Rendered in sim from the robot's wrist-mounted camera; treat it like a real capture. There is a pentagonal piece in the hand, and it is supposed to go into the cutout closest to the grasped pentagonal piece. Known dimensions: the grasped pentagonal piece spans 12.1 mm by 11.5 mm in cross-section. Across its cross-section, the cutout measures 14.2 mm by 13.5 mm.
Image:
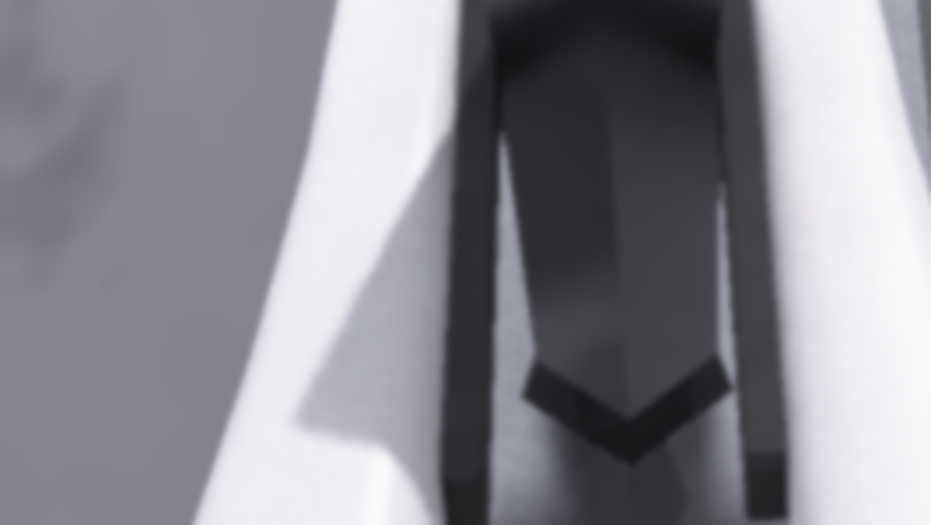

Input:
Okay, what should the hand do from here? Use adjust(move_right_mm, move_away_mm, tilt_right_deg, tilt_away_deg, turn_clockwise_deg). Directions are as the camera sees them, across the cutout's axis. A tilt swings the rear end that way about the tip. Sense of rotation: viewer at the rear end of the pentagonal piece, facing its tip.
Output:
adjust(-0.1, -0.3, 0, 0, 0)
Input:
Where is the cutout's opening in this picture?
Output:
(627, 359)
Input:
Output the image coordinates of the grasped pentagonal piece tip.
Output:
(626, 331)
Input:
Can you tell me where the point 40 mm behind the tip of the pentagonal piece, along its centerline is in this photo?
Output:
(607, 43)
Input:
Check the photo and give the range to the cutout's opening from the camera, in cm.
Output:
18.6 cm
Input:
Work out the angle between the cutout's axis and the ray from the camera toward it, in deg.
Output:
22°
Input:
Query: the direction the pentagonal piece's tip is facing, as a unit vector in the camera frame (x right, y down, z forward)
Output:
[0.02, 0.54, 0.84]
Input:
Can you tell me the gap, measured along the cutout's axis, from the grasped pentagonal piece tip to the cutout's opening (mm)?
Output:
4 mm
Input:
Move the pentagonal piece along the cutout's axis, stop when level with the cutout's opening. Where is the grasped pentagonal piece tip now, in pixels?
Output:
(628, 355)
